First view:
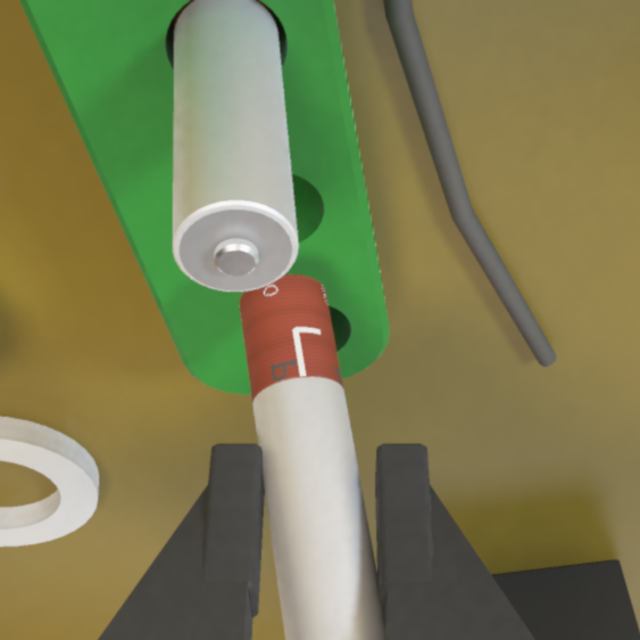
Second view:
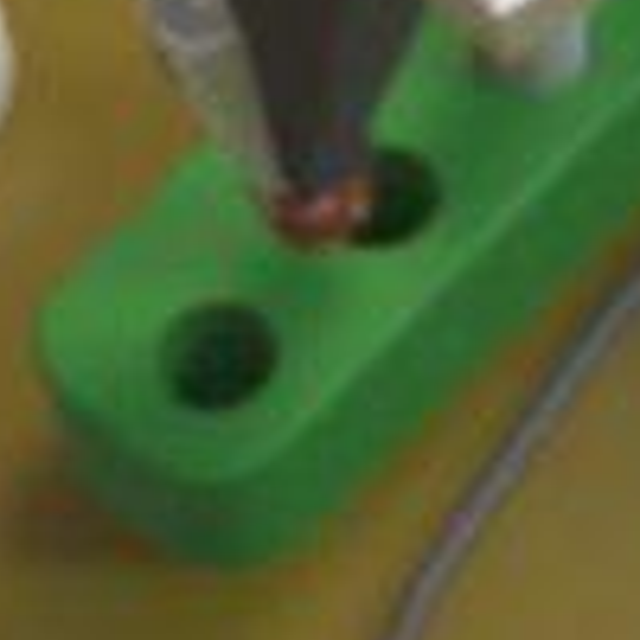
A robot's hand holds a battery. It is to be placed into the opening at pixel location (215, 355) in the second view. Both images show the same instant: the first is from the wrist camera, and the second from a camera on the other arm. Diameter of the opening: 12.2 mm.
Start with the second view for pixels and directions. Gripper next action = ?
Tilt the battery's back end 8 deg to the right and 8 deg away from the viewer, pivoting on its tip. Shift the battery 12 mm to the left and 10 mm toward the viewer. Then slide it straight in.
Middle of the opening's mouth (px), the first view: (306, 333)
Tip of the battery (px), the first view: (282, 296)
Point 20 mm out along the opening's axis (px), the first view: (318, 454)
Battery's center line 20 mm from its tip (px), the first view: (306, 448)
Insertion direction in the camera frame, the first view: [-0.09, -0.80, 0.59]
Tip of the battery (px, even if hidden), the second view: (315, 198)
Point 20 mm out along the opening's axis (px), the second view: (184, 239)
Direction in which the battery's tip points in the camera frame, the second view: [0.04, 0.37, 0.93]
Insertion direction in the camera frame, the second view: [-0.05, 0.53, 0.85]
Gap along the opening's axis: 7 mm
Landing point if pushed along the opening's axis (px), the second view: (324, 240)
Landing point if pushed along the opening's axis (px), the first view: (278, 253)

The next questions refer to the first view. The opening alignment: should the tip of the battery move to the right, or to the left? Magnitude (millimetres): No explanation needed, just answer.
3 mm right

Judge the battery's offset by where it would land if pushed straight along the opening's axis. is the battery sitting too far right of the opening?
no

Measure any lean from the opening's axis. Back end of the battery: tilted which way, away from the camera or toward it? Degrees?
Away from the camera, 11°

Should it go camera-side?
No.
